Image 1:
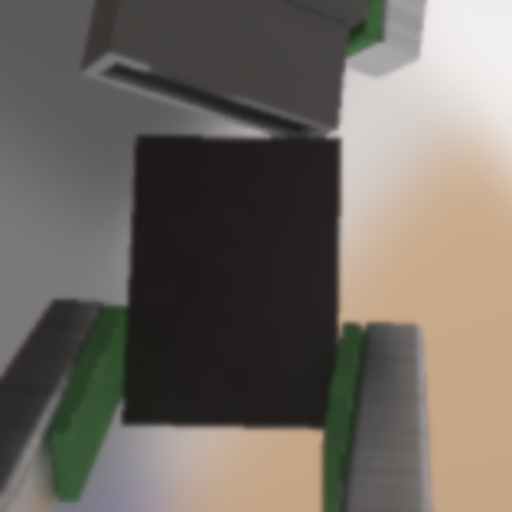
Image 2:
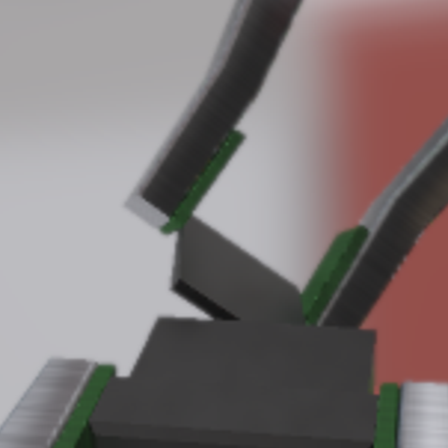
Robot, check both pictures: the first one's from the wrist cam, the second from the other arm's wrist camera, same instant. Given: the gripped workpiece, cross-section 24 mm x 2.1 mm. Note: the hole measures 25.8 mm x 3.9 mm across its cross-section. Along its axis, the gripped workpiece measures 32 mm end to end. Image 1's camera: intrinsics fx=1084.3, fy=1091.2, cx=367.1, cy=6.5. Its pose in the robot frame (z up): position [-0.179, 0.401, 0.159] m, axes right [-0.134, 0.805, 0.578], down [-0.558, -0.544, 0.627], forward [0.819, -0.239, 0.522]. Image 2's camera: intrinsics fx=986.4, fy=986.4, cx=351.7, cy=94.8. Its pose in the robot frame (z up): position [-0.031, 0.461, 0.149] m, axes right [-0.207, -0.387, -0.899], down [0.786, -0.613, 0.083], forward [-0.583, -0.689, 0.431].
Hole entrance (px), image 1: (213, 103)
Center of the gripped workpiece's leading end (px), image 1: (239, 136)
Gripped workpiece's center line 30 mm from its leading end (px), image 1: (230, 408)
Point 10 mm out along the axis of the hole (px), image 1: (201, 186)
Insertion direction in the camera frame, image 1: [0.08, -0.89, 0.45]
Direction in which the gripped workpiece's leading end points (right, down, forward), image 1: [0.01, -0.99, 0.17]
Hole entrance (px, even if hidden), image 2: (266, 347)
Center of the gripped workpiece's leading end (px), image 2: (244, 331)
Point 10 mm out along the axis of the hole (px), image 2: (279, 305)
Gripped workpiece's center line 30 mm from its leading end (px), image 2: (239, 257)
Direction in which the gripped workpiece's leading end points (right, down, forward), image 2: [0.13, 0.19, -0.97]
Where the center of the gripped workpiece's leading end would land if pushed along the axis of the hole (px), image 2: (239, 344)
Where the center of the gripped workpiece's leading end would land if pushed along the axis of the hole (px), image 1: (242, 111)
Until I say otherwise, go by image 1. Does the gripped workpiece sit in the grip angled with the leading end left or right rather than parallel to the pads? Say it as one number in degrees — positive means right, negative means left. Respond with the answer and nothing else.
-3
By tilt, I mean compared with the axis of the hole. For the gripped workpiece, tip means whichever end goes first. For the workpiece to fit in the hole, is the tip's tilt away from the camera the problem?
No
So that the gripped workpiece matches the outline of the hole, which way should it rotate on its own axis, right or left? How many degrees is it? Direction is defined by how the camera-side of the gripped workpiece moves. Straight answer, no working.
Right, 38°
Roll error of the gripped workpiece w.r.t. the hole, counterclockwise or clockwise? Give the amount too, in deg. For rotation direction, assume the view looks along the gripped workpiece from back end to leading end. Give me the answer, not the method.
Counterclockwise, 38°
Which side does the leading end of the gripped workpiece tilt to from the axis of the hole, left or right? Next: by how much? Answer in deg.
Left, 6°
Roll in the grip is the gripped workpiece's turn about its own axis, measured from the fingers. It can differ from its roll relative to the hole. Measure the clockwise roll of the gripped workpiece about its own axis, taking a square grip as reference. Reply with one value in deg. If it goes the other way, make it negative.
+1
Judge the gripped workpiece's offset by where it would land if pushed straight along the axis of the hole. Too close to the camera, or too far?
Too far.
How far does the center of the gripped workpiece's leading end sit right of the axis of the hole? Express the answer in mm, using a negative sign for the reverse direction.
+3.5
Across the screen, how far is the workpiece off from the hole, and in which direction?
3.5 mm to the right
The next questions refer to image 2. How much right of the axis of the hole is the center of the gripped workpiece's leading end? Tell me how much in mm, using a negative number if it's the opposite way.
-3.7
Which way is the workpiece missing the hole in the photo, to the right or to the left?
It's missing it to the left.
